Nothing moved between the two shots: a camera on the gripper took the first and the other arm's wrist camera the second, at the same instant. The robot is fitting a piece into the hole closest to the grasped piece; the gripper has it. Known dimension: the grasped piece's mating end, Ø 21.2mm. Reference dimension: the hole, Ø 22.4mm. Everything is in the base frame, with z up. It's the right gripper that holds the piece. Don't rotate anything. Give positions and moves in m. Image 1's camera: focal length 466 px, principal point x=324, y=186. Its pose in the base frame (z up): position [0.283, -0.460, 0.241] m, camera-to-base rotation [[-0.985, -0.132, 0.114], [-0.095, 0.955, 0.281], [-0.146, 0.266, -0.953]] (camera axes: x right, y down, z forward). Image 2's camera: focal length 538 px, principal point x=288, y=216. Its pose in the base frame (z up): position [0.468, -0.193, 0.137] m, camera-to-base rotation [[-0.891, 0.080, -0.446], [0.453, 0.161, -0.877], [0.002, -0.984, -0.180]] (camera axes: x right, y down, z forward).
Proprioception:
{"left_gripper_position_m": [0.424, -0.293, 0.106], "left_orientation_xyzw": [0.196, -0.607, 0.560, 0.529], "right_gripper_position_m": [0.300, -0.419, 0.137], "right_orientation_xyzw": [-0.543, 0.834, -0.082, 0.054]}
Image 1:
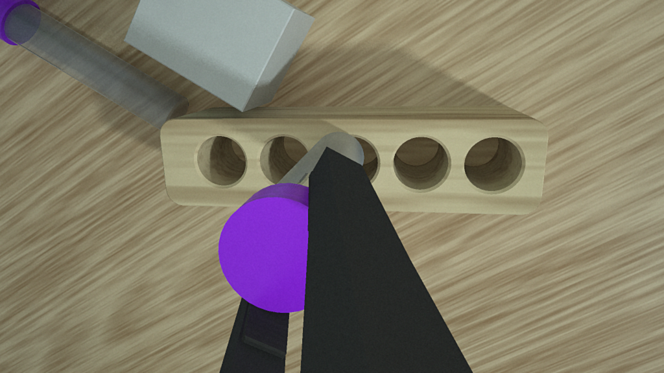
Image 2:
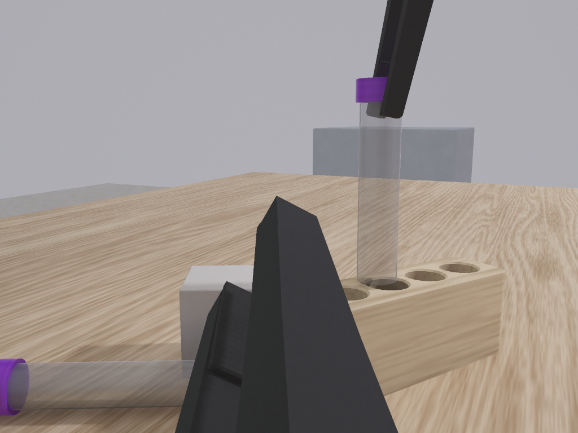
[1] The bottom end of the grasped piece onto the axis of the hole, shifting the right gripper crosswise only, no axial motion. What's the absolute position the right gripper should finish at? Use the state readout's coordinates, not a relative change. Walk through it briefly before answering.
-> Now at [0.300, -0.419, 0.137]
Move by [-0.005, 0.003, 0.000]
x: 0.300 - 0.005 = 0.295
y: -0.419 + 0.003 = -0.416
z: 0.137 + 0.000 = 0.137
Answer: [0.295, -0.416, 0.137]

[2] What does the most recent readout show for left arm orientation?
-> [0.196, -0.607, 0.560, 0.529]

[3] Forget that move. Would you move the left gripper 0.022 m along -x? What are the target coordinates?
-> [0.402, -0.293, 0.106]
